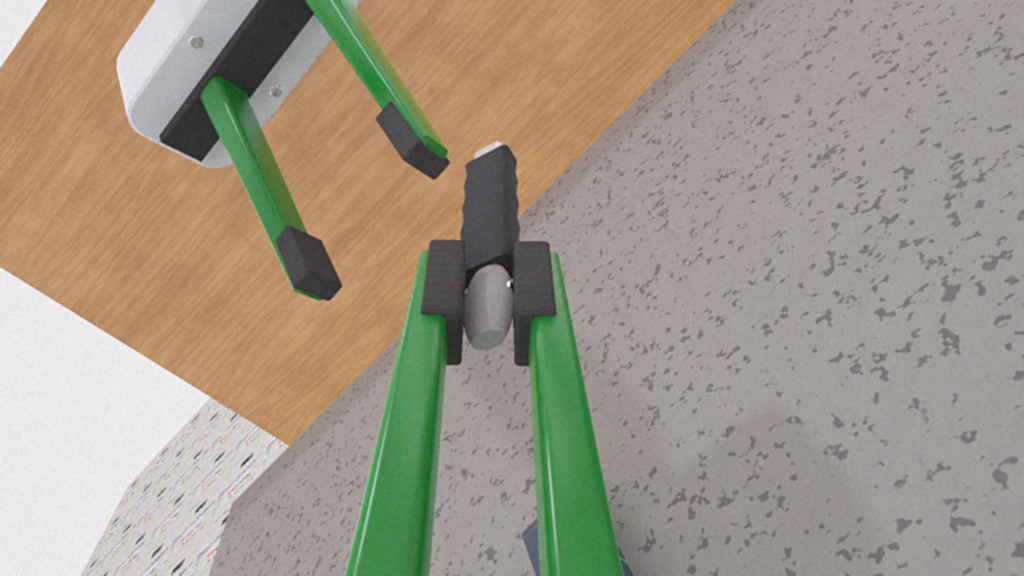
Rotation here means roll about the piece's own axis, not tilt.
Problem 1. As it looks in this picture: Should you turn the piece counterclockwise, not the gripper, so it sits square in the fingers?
No

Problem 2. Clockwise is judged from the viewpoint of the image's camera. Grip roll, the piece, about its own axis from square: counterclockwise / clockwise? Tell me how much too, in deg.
31 degrees counterclockwise

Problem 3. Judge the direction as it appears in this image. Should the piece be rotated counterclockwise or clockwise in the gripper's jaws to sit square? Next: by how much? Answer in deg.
31 degrees clockwise
